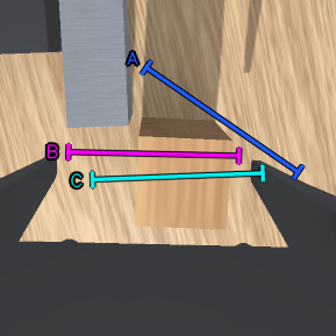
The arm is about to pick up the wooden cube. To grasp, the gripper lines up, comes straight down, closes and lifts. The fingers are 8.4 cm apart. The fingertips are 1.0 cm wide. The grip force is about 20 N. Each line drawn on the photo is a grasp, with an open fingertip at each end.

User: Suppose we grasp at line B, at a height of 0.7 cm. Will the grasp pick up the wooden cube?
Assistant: Yes
